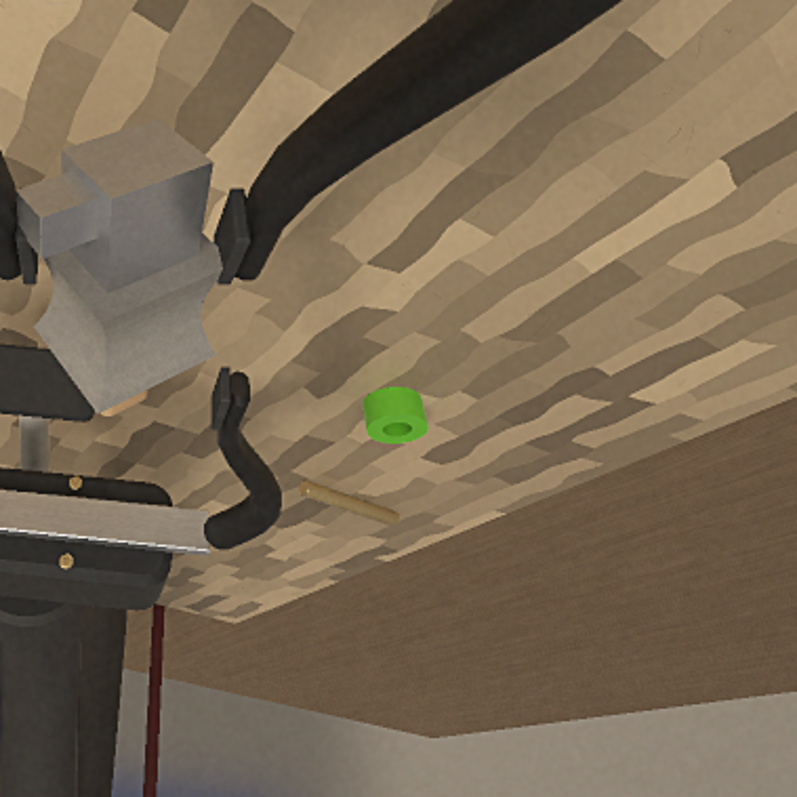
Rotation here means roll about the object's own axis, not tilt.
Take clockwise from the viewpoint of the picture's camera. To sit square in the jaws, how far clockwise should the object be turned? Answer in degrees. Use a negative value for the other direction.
31

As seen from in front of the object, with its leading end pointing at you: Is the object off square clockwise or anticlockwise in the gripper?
clockwise
